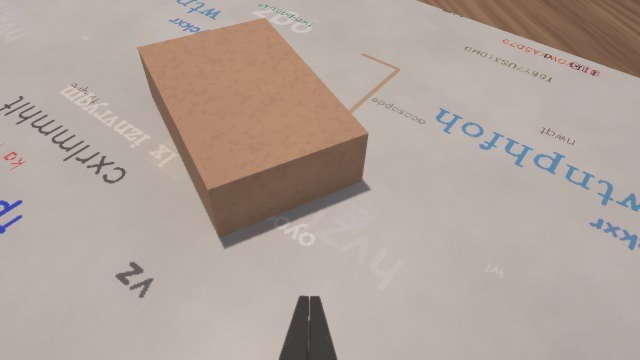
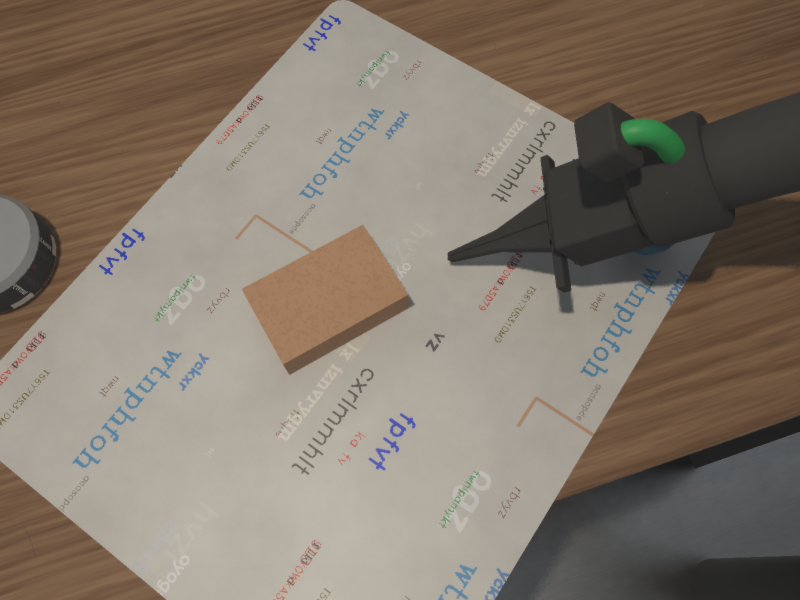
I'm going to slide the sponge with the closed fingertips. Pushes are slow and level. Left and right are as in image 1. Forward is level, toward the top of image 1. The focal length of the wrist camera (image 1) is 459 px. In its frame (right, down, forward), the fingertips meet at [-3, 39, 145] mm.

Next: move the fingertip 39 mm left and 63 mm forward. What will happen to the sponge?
It slides, and turns clockwise by about 15° (seen from above).

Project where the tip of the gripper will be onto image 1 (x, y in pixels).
[216, 160]

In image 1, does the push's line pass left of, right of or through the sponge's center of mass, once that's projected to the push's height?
Left of it

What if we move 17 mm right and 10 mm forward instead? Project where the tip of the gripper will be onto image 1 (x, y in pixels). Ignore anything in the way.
[361, 276]

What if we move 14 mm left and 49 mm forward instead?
[275, 187]

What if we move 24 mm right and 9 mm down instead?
[381, 316]

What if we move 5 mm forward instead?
[309, 288]

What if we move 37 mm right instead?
[426, 304]
